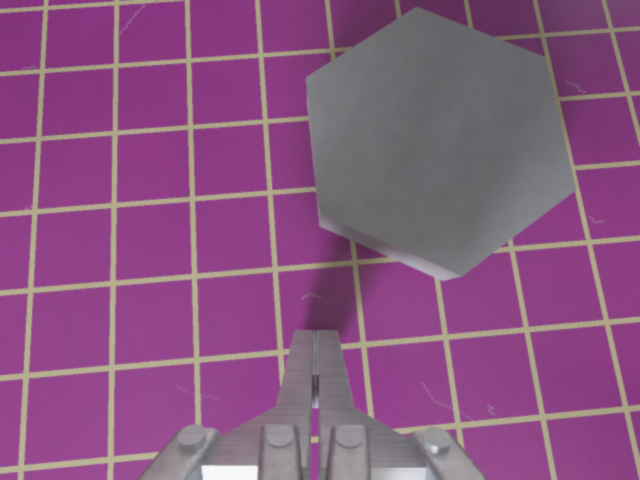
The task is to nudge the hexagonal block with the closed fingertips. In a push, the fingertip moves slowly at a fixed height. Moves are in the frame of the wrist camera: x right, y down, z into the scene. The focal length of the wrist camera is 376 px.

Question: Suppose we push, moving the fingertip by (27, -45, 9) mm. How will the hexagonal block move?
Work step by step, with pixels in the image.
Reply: The push goes from (315, 344) to (406, 186).
In the image, it goes mostly up.
The center of mass is at (429, 143).
The push's line passes through the center of mass.
Pushing up, through the center of mass, slides it with almost no turn.
Answer: It slides along with almost no turn.

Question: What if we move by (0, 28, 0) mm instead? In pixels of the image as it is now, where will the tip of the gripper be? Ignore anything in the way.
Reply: (315, 444)

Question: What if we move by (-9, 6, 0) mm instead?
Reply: (284, 368)

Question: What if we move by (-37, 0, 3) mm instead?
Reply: (186, 342)

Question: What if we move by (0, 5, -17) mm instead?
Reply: (315, 387)
